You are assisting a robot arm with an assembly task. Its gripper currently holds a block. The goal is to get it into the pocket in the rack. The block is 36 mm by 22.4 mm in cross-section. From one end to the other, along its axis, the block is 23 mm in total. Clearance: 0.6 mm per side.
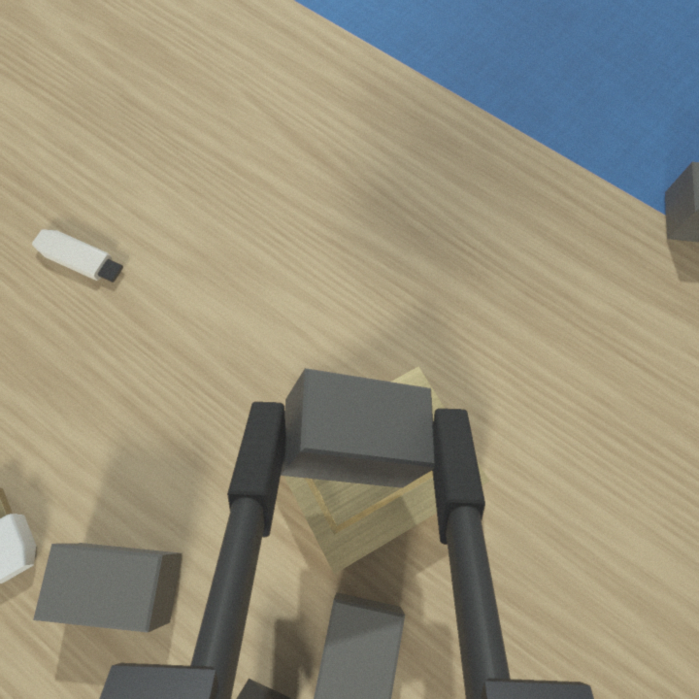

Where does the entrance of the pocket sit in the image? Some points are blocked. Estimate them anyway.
(368, 466)
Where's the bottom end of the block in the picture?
(343, 444)
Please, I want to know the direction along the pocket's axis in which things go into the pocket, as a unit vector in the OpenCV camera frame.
[0.01, 0.31, 0.95]
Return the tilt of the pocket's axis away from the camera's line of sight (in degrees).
7 deg
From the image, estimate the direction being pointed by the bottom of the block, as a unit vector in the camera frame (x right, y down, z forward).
[-0.33, 0.45, 0.83]
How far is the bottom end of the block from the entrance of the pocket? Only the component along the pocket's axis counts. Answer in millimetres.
Hard to tell from nearly end-on: probably 15 to 36 mm. A look from the side would settle it.
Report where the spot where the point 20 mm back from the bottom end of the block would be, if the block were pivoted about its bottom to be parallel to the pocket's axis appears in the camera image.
(341, 432)
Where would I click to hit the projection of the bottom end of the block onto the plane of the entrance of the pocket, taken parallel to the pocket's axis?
(345, 458)
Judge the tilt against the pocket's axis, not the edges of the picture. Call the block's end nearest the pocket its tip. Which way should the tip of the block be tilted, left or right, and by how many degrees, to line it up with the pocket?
Right, 20 degrees
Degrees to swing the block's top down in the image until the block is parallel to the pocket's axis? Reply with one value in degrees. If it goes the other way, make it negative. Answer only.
10
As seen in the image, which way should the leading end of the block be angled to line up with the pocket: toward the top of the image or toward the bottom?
top
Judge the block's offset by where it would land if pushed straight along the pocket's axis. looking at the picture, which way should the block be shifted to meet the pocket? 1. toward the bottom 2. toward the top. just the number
1
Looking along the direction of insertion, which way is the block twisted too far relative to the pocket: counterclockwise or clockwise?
clockwise
